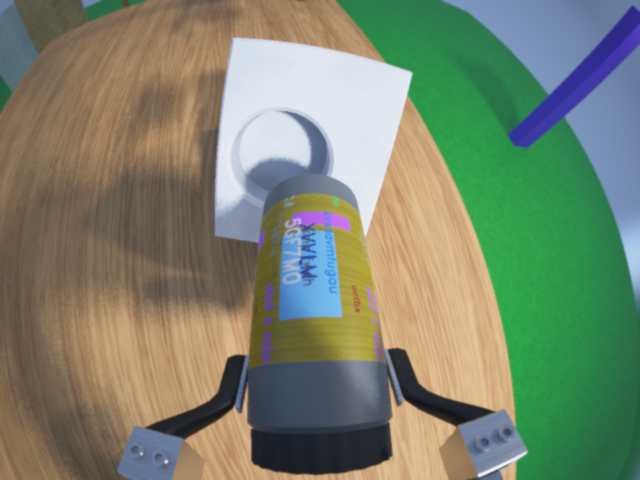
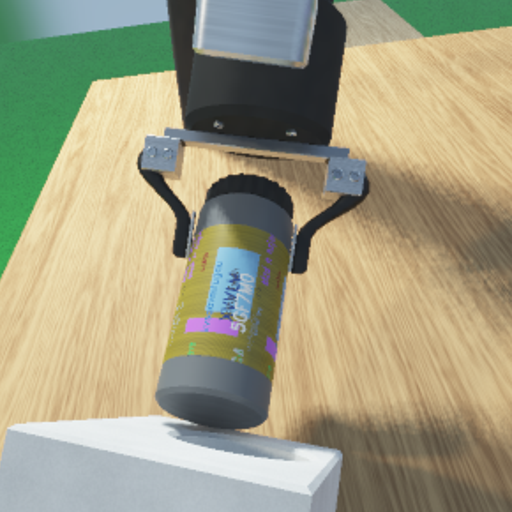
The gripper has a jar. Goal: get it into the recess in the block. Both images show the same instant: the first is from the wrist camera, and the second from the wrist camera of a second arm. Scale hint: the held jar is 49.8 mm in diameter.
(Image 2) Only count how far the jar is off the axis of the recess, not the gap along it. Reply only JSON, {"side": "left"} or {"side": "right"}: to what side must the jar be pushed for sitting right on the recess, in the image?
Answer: {"side": "right"}

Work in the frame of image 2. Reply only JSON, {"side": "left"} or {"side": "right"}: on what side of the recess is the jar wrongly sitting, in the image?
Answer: {"side": "left"}

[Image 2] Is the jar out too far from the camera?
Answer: Yes

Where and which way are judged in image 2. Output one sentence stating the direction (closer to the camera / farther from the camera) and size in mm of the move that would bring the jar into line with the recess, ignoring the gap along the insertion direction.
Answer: Move it 25.5 mm closer to the camera.

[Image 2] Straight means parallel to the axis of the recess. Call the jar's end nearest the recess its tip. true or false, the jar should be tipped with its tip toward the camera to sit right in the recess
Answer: false
